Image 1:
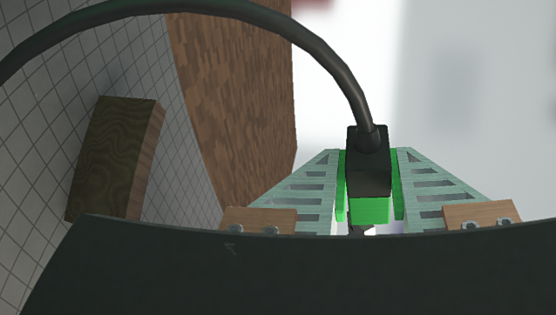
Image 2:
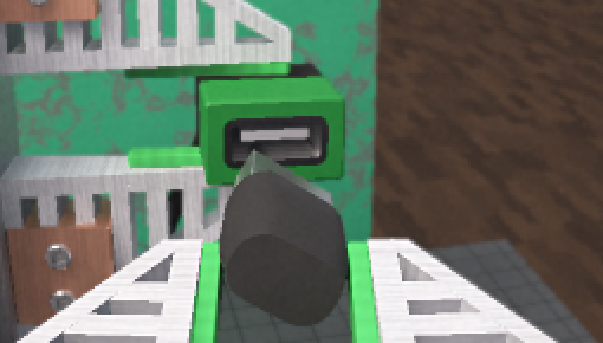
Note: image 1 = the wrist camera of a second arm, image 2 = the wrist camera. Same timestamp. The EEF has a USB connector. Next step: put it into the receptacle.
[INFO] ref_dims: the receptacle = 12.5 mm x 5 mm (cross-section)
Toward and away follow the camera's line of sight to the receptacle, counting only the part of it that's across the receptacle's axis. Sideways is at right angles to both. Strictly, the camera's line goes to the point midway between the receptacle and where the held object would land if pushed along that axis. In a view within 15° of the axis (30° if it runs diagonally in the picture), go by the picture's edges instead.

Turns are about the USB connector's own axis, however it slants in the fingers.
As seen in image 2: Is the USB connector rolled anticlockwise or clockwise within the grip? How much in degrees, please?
31° clockwise

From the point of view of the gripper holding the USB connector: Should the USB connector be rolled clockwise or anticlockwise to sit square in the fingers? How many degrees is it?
31° anticlockwise

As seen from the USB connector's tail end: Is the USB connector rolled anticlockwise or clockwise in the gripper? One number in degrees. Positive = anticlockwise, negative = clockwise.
-31
